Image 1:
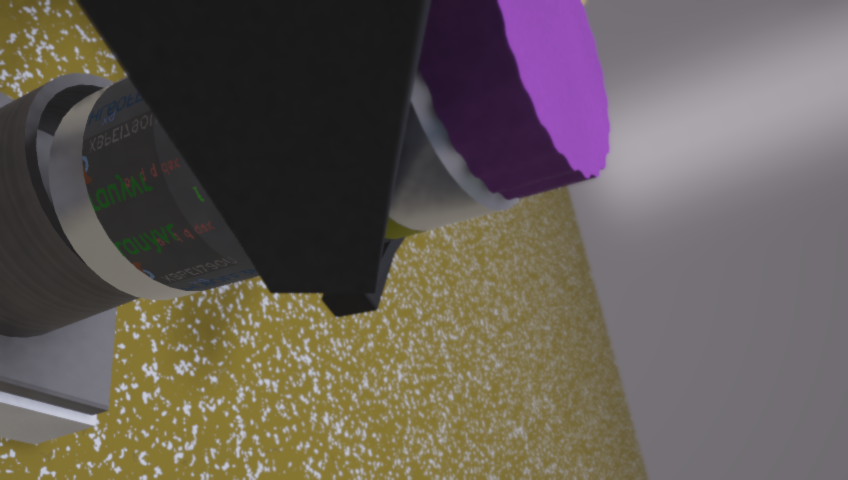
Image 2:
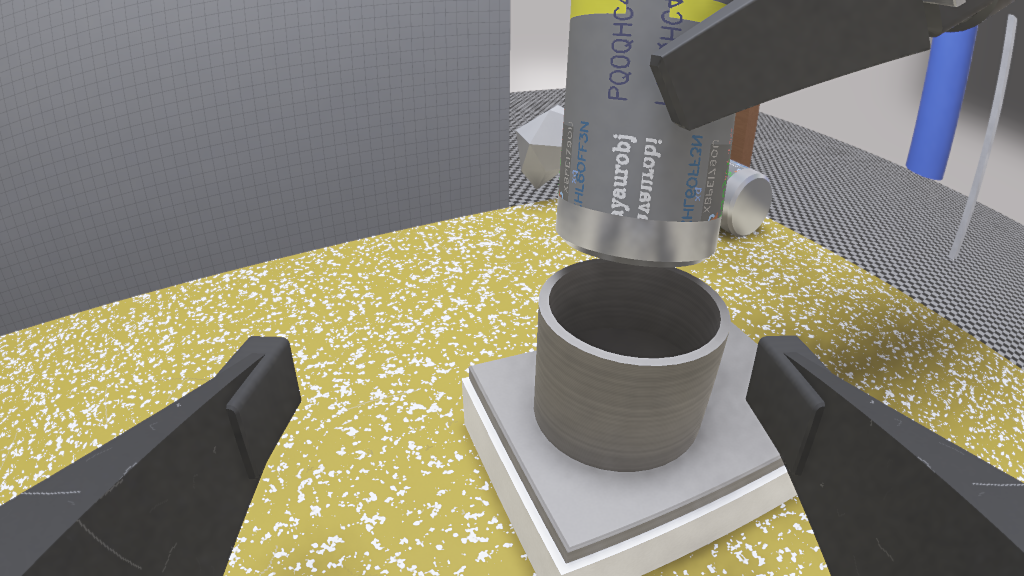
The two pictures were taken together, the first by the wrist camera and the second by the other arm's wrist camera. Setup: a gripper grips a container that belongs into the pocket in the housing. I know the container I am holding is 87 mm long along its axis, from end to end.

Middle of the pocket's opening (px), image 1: (124,181)
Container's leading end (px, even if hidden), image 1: (141,196)
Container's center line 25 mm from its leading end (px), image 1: (234,161)
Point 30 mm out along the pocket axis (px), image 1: (237,130)
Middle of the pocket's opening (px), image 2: (635,303)
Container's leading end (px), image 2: (635,243)
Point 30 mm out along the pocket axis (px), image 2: (651,190)
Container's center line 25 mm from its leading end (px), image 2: (646,146)
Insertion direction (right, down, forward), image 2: [-0.01, 0.85, 0.52]
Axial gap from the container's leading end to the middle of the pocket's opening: 0.0108 m
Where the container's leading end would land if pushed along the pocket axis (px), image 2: (630,279)
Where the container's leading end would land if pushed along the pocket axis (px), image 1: (100,214)
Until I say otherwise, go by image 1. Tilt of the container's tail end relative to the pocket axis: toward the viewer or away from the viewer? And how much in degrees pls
10° toward
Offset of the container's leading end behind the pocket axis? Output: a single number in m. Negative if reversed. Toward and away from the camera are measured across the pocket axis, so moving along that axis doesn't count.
-0.0112
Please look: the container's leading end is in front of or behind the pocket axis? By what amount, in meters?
0.0112 m in front
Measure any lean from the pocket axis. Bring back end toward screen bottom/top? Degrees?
Toward screen top, 2°
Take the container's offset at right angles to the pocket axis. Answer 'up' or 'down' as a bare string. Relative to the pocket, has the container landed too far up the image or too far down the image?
down
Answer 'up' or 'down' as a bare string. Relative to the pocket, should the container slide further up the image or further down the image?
up
